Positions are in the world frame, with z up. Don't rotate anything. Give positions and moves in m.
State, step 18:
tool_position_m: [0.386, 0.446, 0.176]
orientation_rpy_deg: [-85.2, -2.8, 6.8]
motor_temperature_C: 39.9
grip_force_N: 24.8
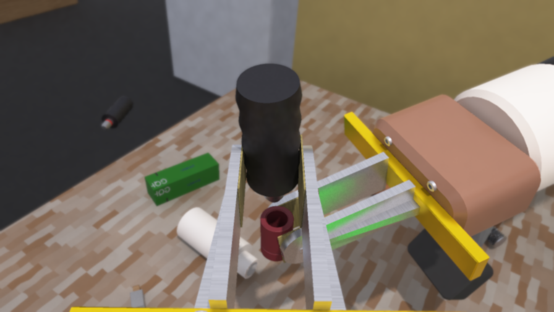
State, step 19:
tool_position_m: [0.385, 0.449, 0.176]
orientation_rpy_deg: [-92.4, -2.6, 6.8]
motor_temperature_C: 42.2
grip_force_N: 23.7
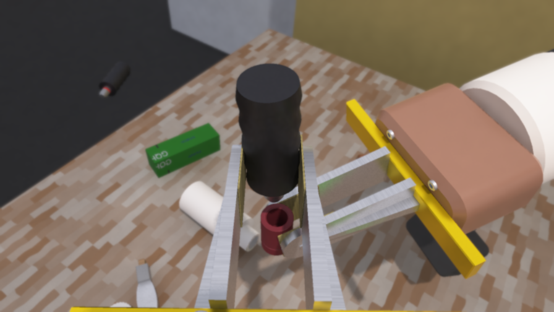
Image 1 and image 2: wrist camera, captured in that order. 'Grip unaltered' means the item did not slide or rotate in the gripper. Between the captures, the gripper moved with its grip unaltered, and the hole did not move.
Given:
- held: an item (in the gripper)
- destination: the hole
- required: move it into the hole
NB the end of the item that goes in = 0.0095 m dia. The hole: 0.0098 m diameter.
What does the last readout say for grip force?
23.7 N
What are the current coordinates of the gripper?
[0.385, 0.449, 0.176]
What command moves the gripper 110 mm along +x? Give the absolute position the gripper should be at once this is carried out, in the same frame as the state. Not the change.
[0.495, 0.449, 0.176]
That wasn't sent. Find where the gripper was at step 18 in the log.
[0.386, 0.446, 0.176]
